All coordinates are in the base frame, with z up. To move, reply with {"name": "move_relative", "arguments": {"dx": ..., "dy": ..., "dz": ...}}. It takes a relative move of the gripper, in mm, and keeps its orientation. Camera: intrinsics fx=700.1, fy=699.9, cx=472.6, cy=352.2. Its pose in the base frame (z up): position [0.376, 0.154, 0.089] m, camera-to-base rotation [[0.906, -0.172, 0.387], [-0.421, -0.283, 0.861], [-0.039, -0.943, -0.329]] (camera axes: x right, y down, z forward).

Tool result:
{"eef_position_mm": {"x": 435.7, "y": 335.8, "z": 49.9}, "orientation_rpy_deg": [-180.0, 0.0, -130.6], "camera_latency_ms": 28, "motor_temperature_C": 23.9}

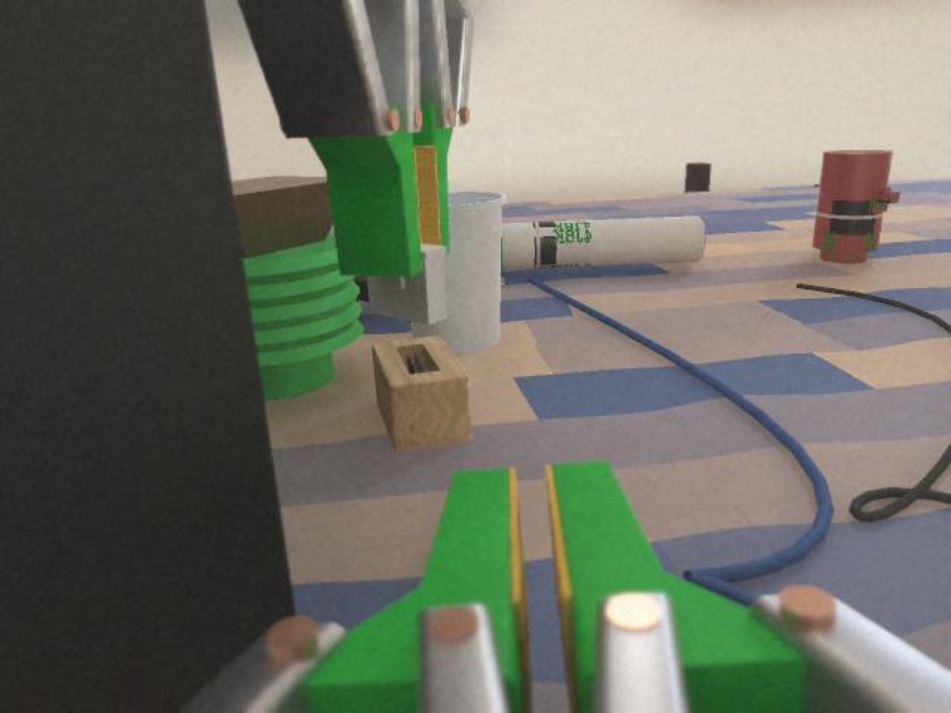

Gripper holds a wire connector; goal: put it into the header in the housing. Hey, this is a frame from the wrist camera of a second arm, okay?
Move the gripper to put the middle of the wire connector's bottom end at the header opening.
{"name": "move_relative", "arguments": {"dx": -0.9, "dy": -7.5, "dz": -10.1}}
